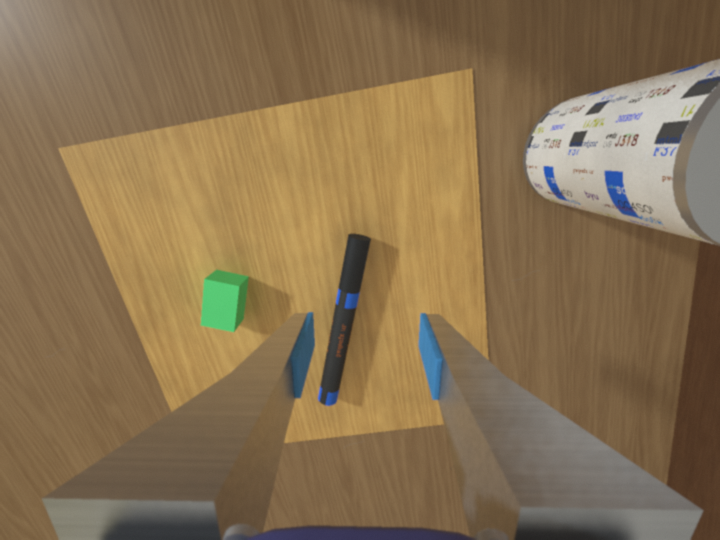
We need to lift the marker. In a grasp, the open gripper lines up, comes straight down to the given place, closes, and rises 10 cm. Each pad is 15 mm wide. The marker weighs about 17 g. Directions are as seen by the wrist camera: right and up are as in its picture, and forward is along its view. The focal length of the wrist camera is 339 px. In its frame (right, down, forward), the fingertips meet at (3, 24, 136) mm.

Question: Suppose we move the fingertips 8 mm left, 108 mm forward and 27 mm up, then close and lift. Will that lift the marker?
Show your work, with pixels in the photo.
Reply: Open fingertips: (322, 265) and (381, 265)
Their height above the table: 7 mm
Way in: clear.
The fingers overlap it by 9 mm from their tips.
Width at the pads: 18 mm
Once gripped, the pads press on it head-on.
Weight: about 17 g
Center of mass: (342, 324), 48 mm horizontally from the middle of where it's gripped
The pads can hold that.
Answer: Yes

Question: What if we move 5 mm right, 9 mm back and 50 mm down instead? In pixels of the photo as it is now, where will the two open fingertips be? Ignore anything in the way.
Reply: (323, 467) and (436, 469)

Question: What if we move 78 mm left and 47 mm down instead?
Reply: (120, 445) and (223, 446)

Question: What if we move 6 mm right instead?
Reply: (328, 328) and (433, 329)

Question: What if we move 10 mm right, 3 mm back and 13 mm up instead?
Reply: (338, 295) and (446, 296)

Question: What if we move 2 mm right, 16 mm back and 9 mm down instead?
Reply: (313, 361) and (432, 362)

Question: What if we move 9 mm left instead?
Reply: (291, 328) and (396, 329)

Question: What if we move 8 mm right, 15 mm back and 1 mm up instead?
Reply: (331, 334) and (449, 335)
